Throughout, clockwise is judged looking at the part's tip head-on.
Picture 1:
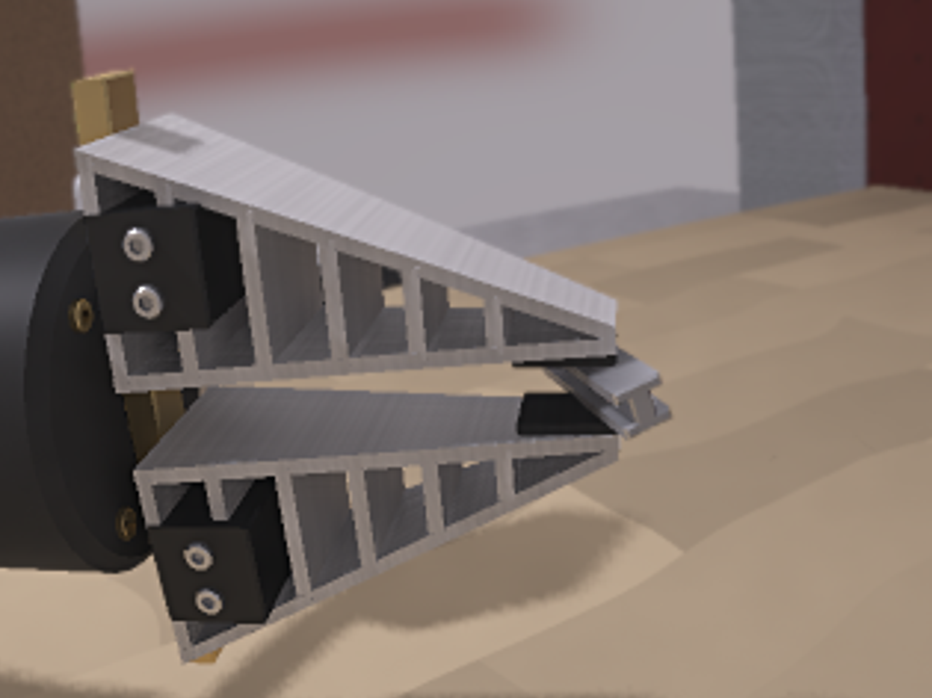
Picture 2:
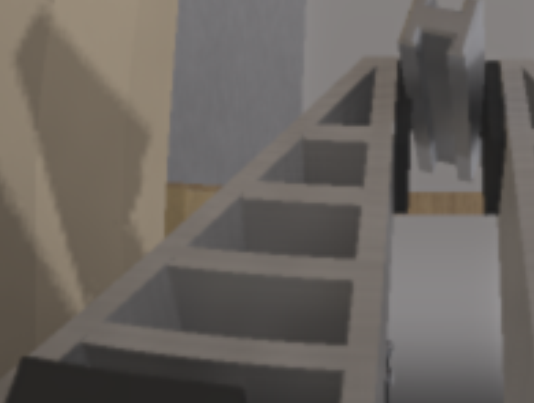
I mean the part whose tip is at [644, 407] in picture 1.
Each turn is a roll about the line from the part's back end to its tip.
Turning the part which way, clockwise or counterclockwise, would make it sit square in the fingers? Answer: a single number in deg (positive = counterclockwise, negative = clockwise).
-15
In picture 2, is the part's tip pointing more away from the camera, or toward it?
Away
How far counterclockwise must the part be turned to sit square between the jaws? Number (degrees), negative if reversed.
-15
